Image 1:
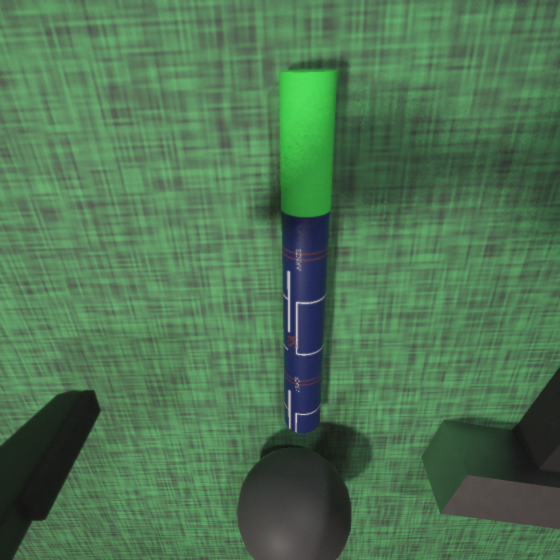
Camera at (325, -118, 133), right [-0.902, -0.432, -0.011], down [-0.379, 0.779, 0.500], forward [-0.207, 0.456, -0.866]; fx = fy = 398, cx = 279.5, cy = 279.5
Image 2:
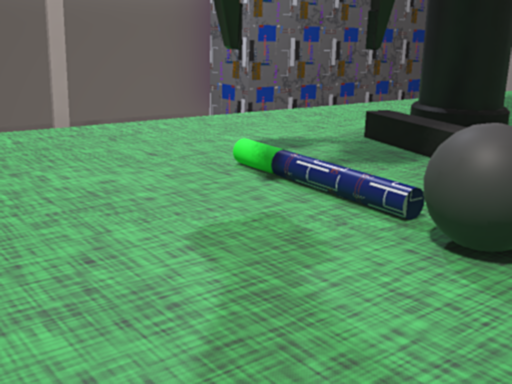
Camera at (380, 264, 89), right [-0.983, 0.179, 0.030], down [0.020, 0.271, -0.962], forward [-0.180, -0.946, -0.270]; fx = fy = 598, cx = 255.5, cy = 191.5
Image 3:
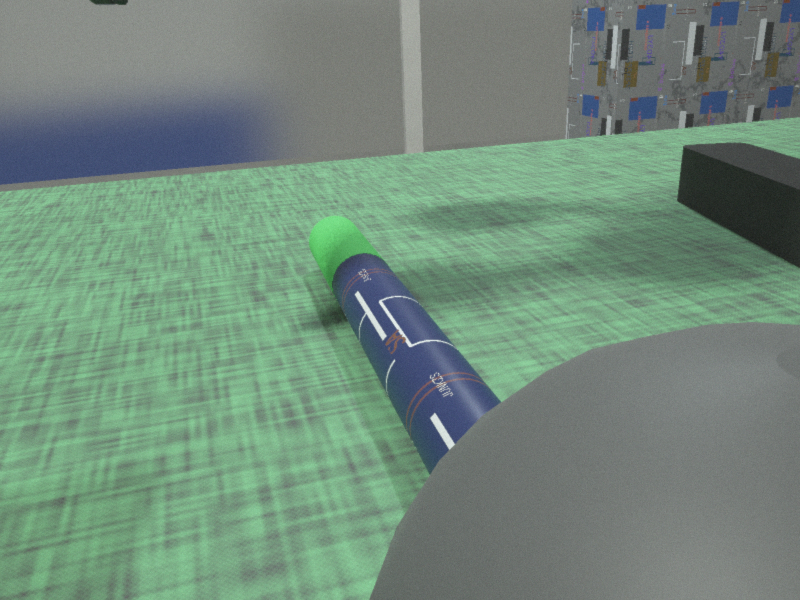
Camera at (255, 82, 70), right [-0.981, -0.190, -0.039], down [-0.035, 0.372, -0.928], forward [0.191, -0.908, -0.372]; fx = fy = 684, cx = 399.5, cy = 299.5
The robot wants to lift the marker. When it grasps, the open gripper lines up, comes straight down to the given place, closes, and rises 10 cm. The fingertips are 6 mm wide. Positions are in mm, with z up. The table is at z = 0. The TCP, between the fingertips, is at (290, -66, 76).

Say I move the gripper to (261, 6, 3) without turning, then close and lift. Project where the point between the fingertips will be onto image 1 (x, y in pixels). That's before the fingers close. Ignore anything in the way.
(292, 400)

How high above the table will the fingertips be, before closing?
3 mm

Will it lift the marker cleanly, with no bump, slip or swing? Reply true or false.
true
